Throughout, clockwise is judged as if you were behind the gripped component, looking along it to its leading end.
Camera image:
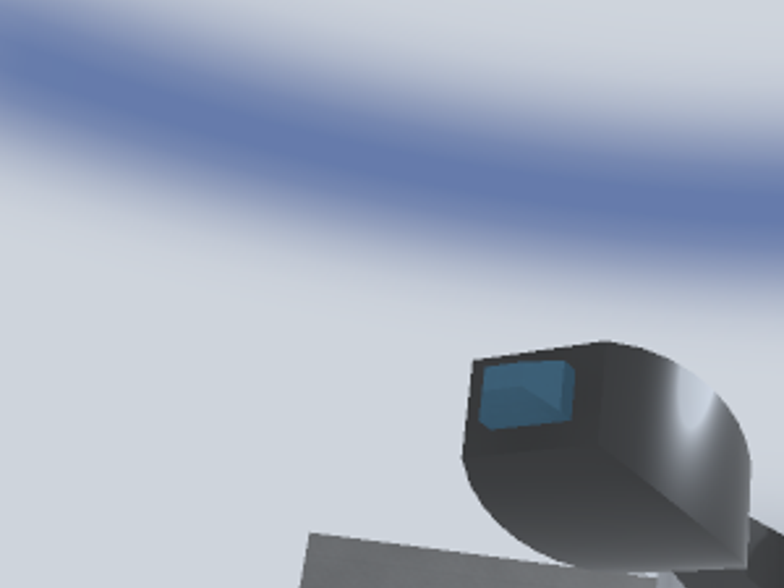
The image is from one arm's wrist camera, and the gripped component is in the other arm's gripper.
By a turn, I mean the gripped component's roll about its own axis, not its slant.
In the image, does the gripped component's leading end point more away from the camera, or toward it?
toward

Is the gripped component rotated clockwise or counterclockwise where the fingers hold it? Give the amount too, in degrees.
5 degrees counterclockwise
